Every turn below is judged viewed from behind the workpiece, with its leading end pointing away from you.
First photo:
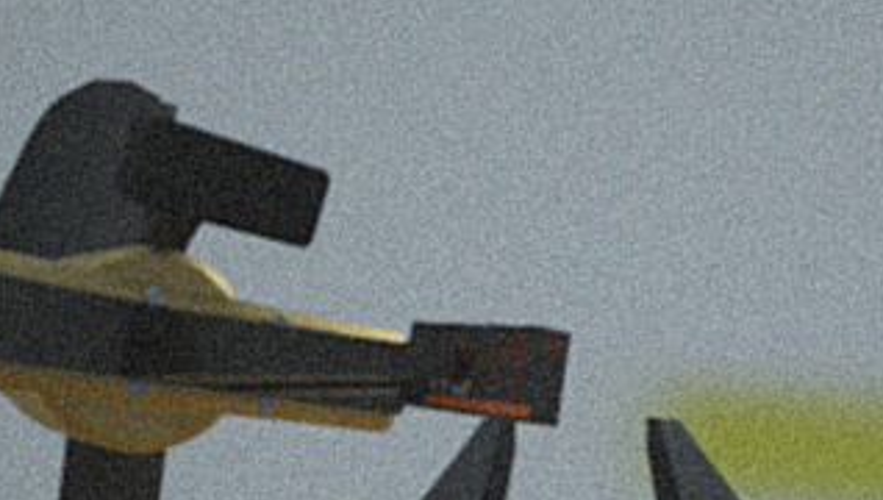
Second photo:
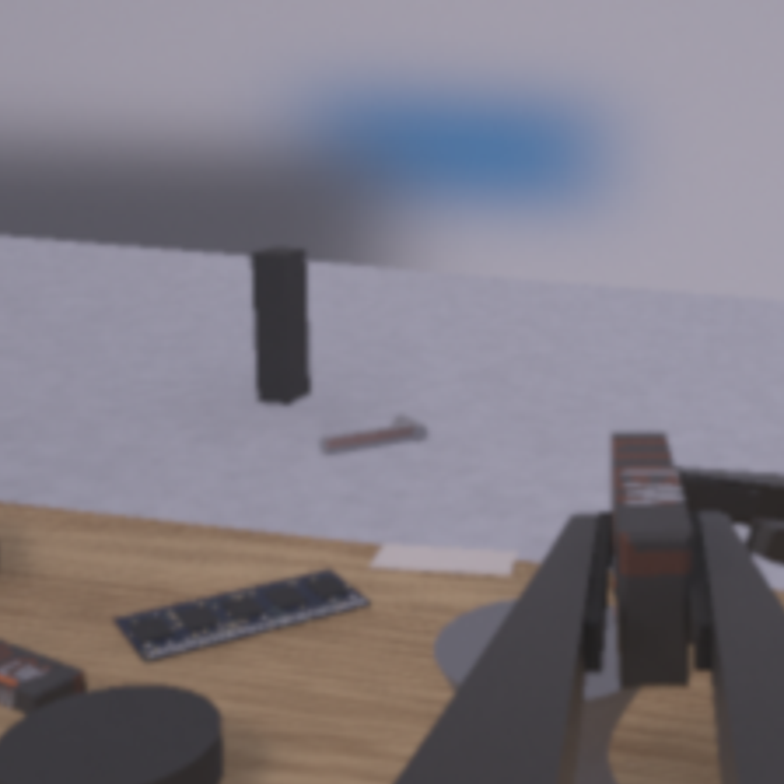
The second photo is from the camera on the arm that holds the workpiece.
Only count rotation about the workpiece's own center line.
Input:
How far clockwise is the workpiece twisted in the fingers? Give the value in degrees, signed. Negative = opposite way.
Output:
0
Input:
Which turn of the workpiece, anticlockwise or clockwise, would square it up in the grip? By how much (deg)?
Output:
0 deg
